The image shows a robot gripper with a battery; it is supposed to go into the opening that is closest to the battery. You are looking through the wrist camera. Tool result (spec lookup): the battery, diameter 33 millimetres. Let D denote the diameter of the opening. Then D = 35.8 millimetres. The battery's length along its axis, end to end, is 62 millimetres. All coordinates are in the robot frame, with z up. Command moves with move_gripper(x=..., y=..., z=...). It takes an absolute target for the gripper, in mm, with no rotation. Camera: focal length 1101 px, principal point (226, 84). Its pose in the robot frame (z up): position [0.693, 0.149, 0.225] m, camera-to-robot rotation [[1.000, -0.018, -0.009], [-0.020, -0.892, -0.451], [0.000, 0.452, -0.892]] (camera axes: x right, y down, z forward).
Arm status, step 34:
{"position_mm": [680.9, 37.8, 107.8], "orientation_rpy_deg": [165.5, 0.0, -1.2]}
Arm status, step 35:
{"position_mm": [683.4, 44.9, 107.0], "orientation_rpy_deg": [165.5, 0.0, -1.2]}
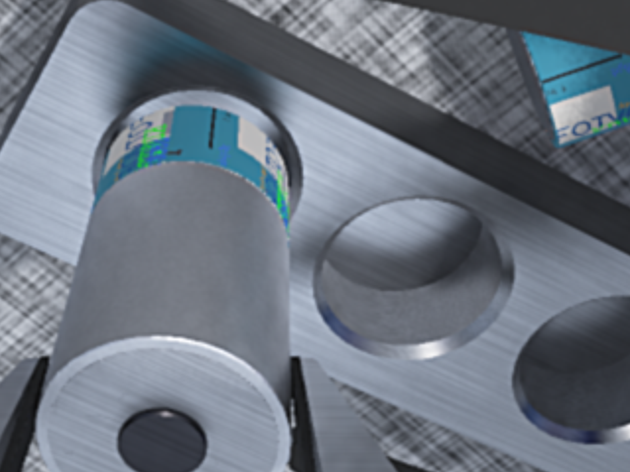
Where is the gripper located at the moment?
[683.4, 44.9, 107.0]
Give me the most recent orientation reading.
[165.5, 0.0, -1.2]
